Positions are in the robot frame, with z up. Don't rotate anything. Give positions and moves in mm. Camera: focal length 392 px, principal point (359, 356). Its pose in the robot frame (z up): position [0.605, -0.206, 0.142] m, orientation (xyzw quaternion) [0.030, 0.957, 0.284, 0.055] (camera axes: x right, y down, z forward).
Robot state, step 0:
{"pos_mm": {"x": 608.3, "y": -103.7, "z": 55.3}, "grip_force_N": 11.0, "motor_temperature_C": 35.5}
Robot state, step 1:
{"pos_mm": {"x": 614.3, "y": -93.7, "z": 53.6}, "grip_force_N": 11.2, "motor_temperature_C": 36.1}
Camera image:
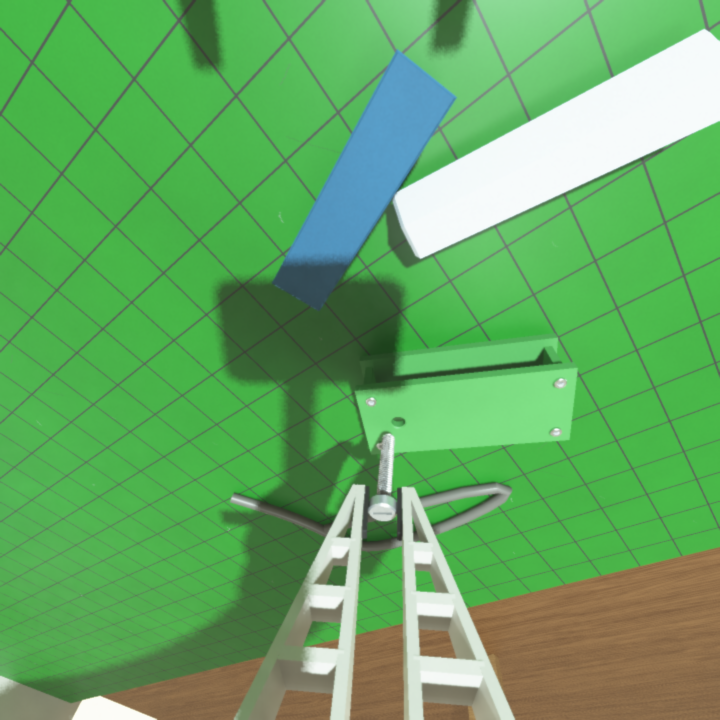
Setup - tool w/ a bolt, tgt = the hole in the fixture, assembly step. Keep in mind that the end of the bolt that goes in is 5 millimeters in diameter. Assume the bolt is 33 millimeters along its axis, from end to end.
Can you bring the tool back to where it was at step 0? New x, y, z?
{"x": 608.3, "y": -103.7, "z": 55.3}
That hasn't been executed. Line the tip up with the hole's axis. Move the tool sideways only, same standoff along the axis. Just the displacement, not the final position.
{"x": -4.0, "y": -3.8, "z": 0.0}
